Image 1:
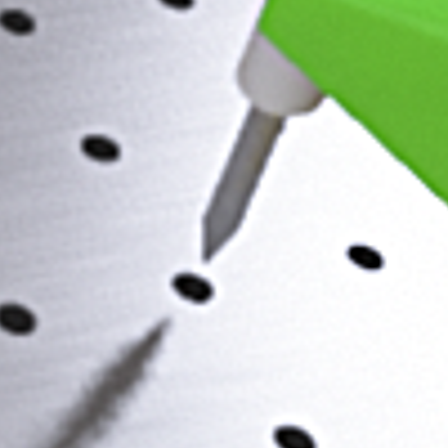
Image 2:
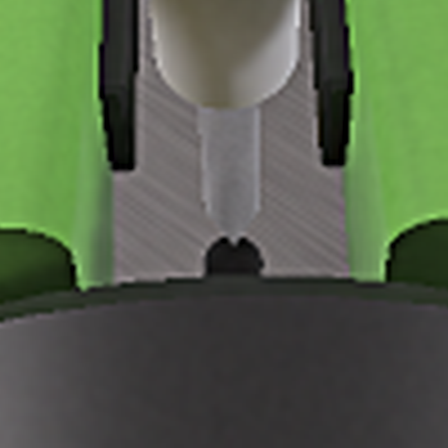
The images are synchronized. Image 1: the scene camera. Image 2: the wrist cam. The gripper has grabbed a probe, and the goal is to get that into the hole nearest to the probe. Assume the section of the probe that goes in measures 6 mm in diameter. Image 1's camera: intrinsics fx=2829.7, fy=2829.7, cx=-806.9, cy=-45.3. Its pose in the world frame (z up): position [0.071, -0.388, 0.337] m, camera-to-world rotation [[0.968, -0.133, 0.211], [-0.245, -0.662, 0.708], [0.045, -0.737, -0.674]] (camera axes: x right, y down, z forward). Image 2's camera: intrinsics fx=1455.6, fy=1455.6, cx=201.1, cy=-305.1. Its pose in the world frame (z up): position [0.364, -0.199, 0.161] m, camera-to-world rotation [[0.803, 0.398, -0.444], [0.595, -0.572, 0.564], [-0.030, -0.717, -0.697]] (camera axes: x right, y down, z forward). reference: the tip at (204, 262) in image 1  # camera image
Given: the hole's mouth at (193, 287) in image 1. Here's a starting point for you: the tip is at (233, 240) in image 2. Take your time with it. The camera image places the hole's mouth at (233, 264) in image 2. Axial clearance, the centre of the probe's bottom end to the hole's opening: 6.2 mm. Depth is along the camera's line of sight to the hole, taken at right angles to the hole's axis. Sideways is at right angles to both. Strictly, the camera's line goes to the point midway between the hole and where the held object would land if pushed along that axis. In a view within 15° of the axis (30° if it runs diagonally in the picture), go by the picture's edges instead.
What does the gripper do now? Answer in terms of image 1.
It's lined up and straight, so push it straight in.
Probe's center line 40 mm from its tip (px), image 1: (279, 86)
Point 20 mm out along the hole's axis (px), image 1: (229, 204)
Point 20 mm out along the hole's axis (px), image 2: (230, 181)
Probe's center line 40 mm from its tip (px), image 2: (226, 46)
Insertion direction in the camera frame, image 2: [0.03, 0.72, 0.70]
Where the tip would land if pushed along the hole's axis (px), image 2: (234, 264)
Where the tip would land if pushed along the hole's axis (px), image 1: (193, 287)
